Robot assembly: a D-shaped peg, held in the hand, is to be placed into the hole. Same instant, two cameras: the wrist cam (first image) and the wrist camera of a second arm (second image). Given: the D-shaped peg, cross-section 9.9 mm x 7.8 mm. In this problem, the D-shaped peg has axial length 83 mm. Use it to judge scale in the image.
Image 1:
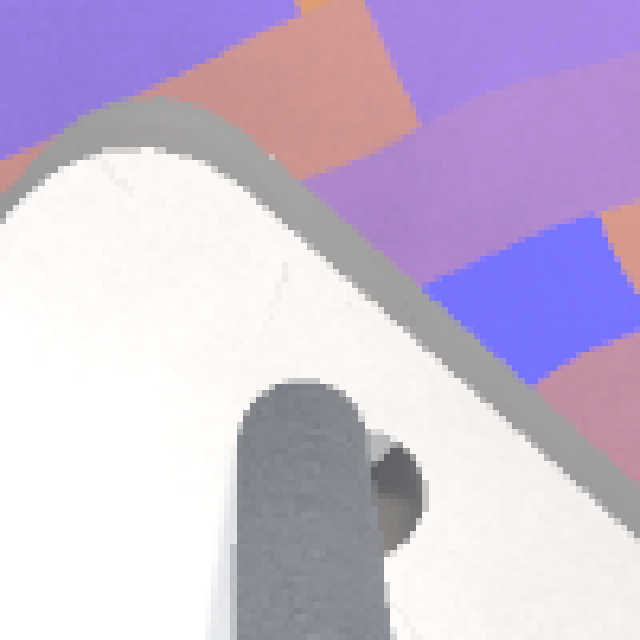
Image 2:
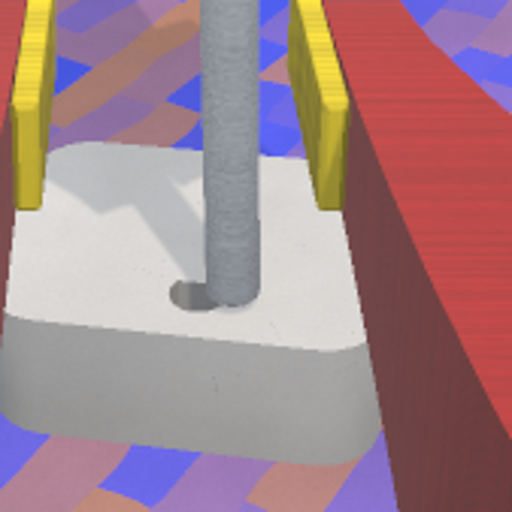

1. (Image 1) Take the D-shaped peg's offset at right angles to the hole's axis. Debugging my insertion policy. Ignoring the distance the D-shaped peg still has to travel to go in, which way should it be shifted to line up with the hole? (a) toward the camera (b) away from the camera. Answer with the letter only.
b
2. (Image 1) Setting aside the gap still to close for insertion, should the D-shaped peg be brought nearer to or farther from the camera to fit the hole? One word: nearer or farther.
farther
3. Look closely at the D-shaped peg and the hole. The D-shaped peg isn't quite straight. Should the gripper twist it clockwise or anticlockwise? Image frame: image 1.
clockwise
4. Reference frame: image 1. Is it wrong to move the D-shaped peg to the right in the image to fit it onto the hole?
No
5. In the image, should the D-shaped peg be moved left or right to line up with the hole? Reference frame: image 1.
Right
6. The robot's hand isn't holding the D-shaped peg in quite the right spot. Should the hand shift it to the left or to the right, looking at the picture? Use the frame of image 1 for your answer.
It should shift it to the right.
